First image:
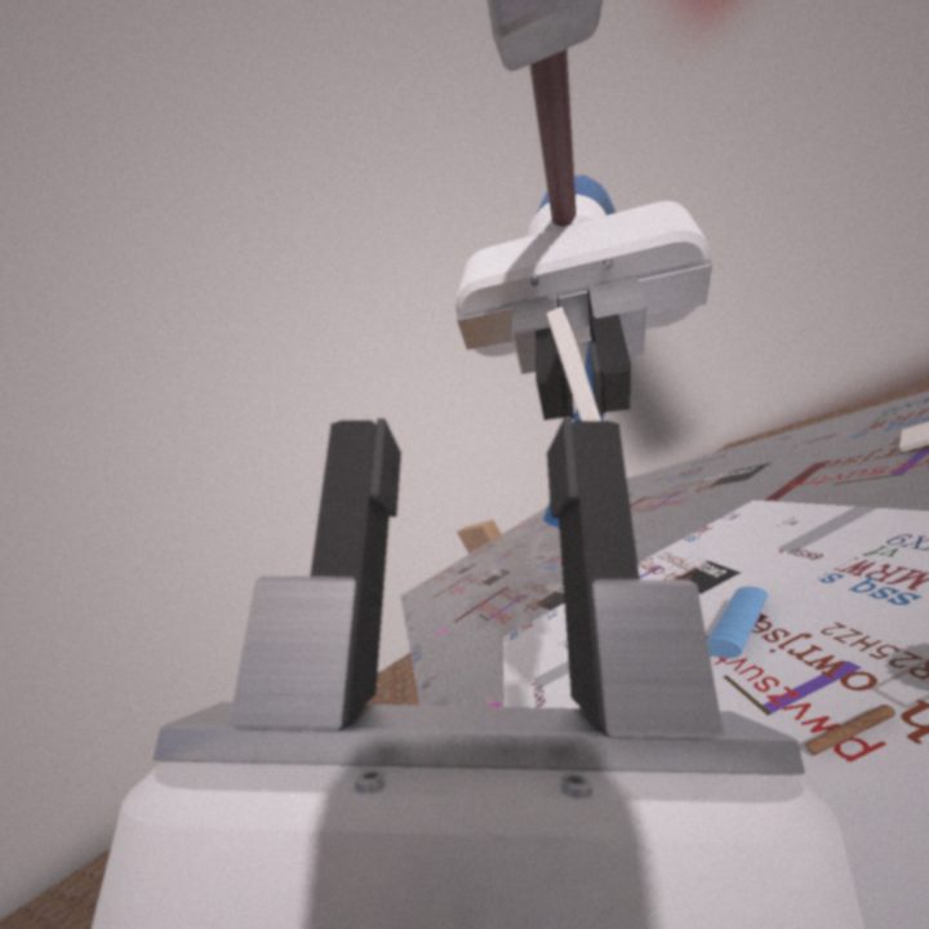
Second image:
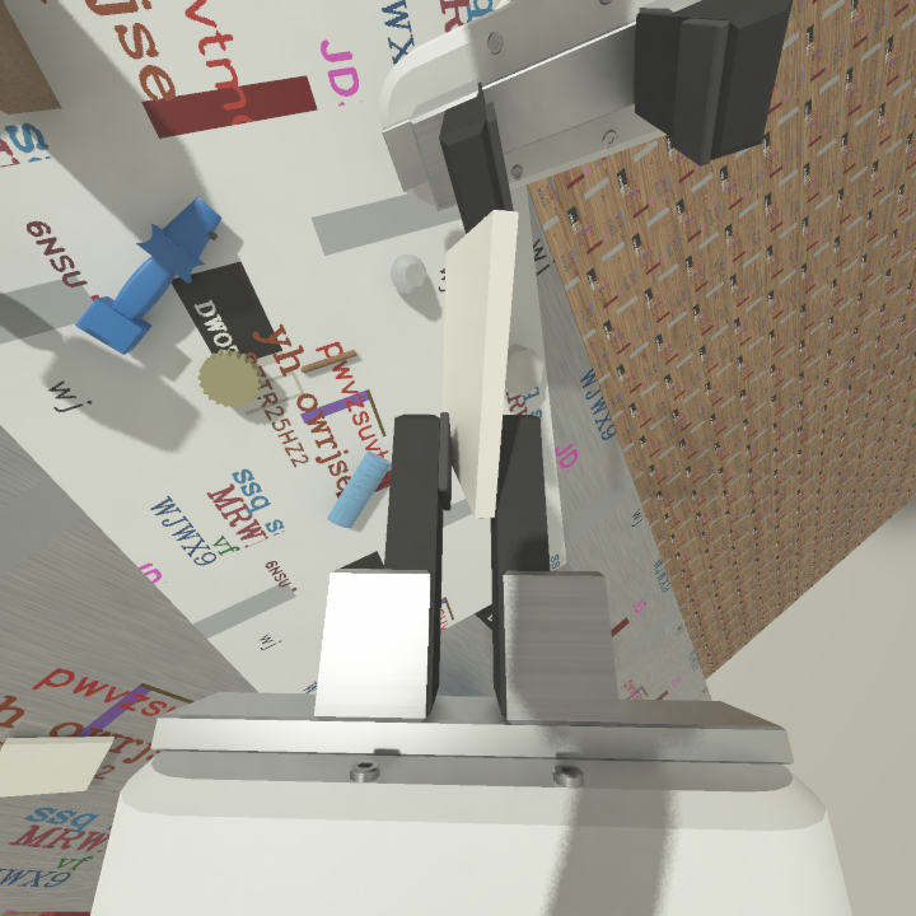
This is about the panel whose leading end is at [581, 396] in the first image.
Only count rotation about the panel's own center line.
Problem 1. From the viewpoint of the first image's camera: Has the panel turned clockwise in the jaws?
no
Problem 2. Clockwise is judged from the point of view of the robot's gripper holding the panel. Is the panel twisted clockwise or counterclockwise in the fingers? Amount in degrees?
12 degrees clockwise
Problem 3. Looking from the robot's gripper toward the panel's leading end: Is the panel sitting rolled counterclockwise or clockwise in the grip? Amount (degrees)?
12 degrees clockwise
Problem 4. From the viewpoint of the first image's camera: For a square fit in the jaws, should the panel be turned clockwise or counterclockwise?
clockwise
